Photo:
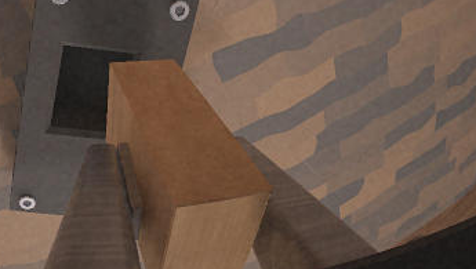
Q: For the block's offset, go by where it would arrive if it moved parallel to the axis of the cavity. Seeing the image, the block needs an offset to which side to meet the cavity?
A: The left

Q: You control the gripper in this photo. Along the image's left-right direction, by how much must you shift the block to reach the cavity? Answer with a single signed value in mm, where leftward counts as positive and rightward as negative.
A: +11.9 mm

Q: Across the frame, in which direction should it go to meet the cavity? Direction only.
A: left

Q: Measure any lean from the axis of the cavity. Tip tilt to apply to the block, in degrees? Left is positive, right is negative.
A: -3°

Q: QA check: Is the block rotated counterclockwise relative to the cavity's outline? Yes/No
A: Yes
